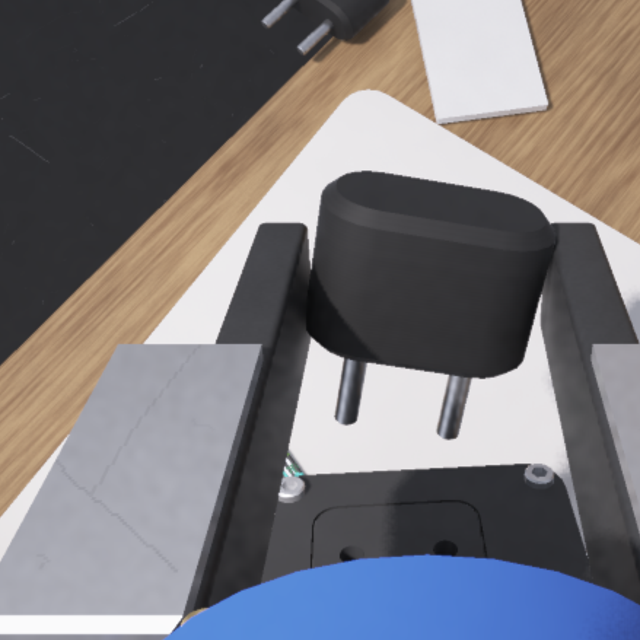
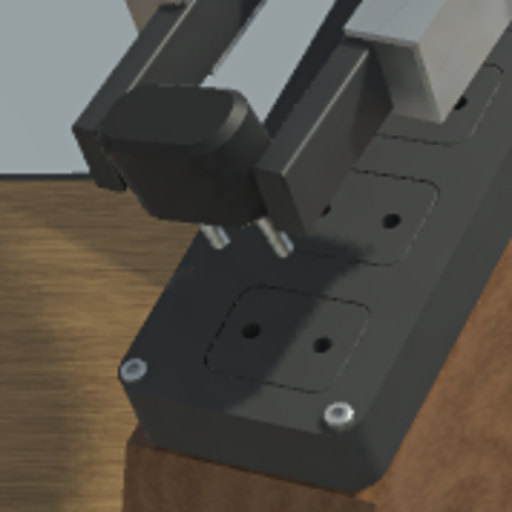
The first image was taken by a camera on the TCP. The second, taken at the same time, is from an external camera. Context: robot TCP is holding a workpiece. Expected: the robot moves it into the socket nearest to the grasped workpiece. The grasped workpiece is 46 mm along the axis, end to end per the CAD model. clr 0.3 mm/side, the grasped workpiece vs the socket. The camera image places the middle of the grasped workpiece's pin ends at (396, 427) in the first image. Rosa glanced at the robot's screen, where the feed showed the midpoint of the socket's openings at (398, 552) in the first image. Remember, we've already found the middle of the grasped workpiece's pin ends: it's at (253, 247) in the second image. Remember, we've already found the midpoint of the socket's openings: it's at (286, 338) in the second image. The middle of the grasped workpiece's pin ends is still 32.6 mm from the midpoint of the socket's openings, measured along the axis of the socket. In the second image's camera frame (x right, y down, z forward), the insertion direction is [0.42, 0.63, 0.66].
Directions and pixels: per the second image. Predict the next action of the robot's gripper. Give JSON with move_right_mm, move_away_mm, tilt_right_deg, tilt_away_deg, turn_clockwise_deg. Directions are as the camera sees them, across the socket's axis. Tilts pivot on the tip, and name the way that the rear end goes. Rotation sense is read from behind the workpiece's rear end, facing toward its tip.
{"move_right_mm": -0.7, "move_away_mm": -0.7, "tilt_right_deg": 9, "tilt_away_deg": -6, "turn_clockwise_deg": -4}
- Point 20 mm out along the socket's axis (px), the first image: (397, 476)
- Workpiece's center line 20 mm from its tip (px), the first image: (414, 335)
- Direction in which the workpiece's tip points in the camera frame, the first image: [-0.18, 0.88, 0.44]
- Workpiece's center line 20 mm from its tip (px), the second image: (216, 190)
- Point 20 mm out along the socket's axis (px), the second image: (265, 284)
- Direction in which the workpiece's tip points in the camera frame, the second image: [0.55, 0.64, 0.54]
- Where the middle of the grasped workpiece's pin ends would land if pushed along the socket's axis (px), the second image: (288, 335)
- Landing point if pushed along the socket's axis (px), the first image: (399, 555)
